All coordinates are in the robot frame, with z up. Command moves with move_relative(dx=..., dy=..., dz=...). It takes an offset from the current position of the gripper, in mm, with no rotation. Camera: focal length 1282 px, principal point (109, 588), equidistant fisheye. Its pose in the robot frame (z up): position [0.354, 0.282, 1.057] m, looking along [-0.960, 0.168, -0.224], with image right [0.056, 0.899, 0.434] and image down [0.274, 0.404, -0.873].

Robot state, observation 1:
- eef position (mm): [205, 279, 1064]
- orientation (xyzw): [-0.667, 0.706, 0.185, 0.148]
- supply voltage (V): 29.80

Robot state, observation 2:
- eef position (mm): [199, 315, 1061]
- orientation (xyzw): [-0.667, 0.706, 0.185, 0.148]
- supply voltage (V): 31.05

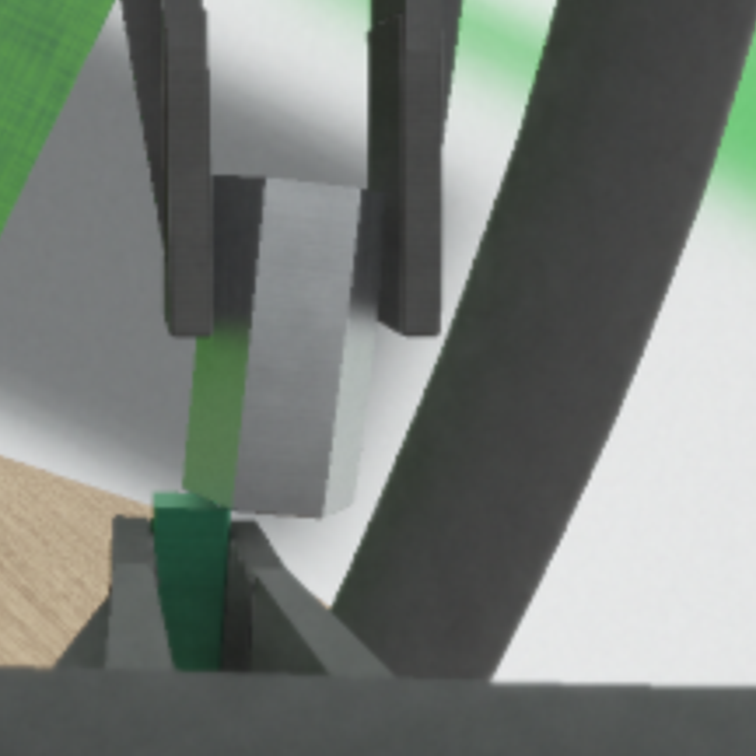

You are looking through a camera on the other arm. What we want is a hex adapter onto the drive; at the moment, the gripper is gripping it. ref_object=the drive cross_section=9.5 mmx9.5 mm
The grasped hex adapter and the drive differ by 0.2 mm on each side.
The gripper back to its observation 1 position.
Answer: move_relative(dx=6, dy=-36, dz=3)
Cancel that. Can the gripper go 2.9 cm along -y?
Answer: move_relative(dx=0, dy=-29, dz=0)
